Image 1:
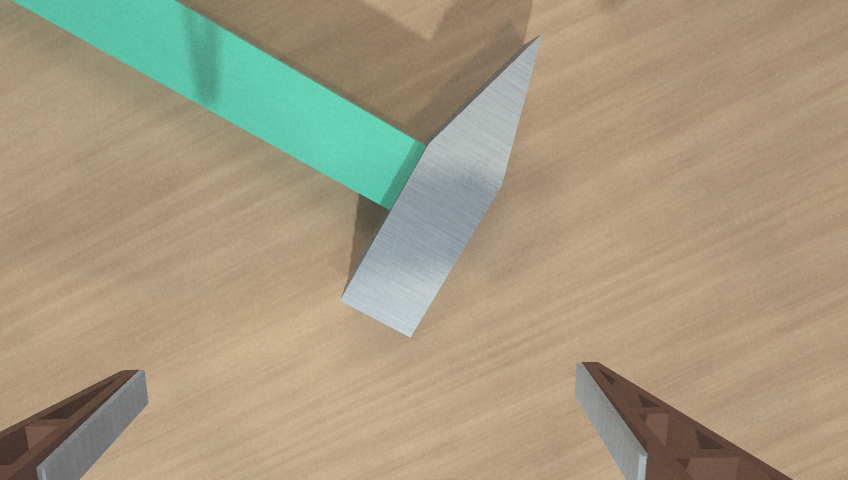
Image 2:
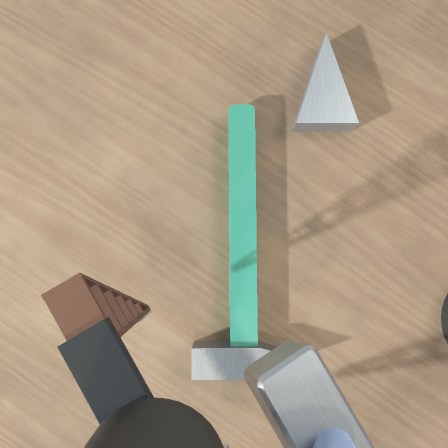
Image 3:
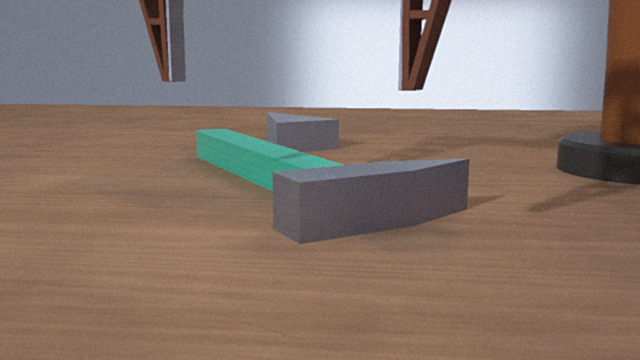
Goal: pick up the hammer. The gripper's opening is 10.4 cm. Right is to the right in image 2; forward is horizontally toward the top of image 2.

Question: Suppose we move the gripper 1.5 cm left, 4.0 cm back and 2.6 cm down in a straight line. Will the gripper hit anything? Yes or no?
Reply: No
